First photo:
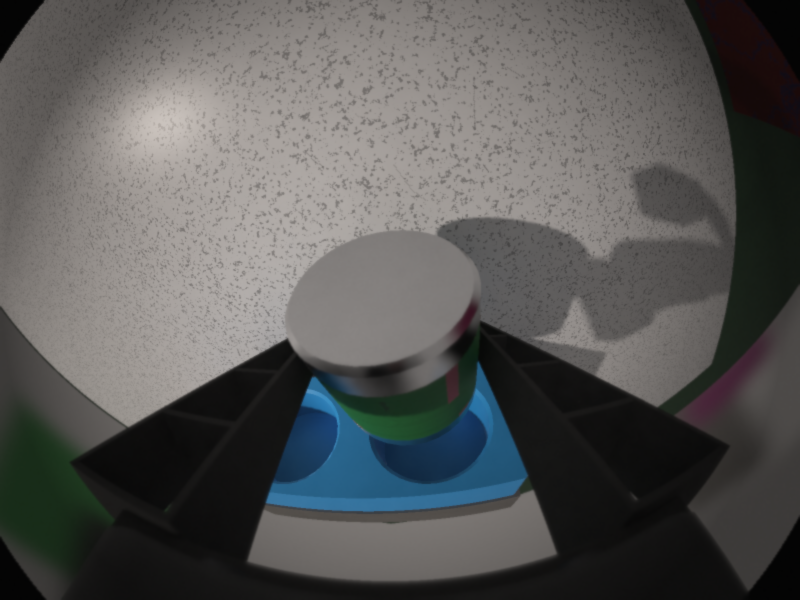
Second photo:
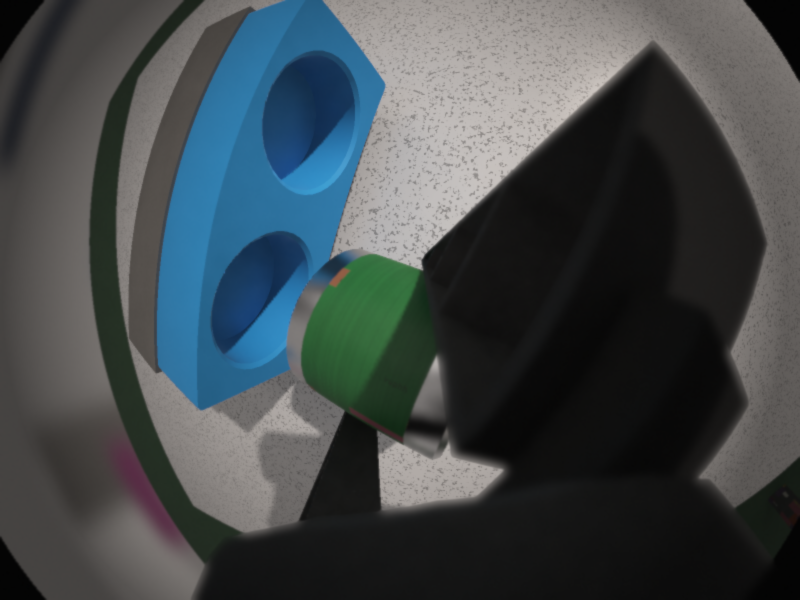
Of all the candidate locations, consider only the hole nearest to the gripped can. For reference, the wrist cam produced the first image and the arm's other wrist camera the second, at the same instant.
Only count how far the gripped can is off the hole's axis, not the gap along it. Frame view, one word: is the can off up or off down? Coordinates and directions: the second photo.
up
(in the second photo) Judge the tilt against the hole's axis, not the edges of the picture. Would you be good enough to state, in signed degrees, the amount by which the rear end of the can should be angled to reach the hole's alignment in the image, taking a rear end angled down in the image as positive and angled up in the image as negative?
-3°
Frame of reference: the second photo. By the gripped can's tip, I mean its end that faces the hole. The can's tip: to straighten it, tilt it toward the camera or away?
Toward, by 7°.
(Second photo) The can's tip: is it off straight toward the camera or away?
Away, by 7°.
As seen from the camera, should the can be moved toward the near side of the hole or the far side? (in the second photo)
near
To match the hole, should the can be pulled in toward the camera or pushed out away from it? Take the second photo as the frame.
Pulled in
